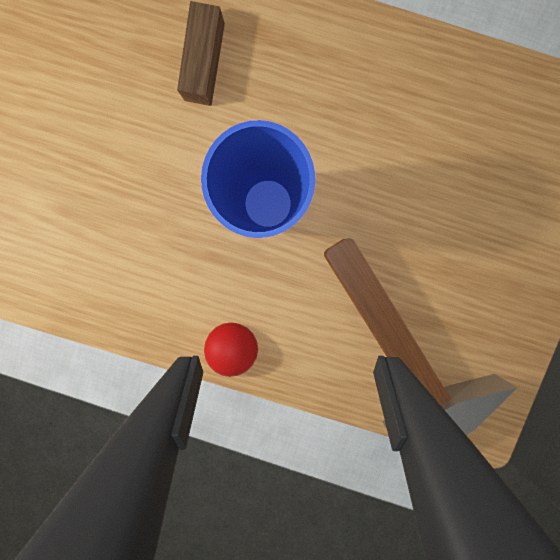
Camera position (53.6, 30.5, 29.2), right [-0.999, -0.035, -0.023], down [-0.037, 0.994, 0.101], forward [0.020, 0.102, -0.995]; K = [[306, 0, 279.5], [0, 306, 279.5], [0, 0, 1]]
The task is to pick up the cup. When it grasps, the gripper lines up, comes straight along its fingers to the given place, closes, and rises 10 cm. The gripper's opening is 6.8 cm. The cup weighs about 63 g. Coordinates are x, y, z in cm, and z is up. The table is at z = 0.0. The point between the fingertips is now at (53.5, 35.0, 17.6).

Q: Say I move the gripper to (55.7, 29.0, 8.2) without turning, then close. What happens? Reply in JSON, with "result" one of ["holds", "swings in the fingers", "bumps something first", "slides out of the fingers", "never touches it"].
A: {"result": "slides out of the fingers"}

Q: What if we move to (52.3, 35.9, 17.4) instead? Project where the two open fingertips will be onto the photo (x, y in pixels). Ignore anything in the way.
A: (231, 383) and (401, 383)

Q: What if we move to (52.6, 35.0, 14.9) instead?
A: (235, 343) and (377, 343)
